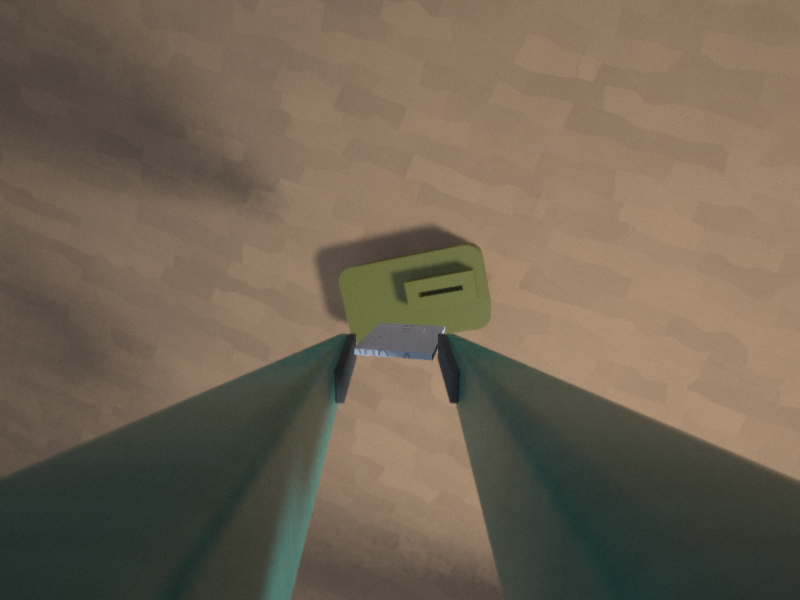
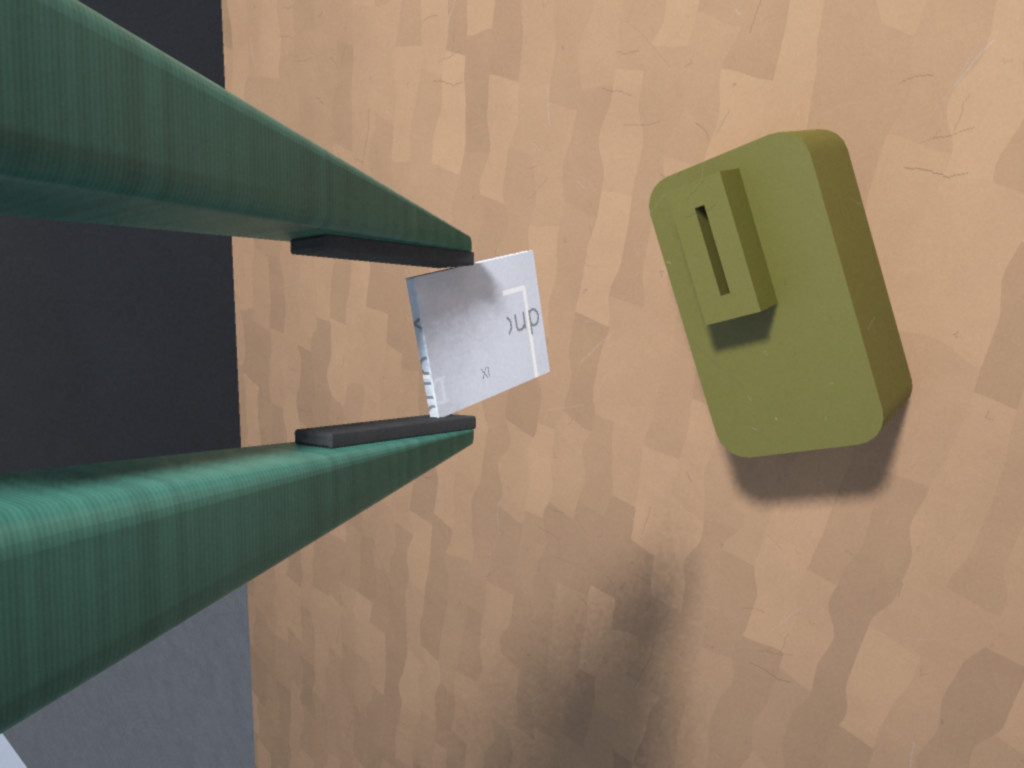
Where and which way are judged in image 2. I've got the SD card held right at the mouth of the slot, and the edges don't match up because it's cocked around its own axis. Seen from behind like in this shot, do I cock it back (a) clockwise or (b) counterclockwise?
b
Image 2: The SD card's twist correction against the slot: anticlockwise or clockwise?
The twist correction is anticlockwise.
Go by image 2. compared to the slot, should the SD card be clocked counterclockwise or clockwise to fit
counterclockwise
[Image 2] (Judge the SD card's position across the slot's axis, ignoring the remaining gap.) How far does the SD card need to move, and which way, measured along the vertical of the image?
1 mm toward the top
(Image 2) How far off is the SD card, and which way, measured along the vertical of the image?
1 mm toward the bottom
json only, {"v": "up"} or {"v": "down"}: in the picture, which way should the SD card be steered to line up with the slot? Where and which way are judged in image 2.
{"v": "up"}
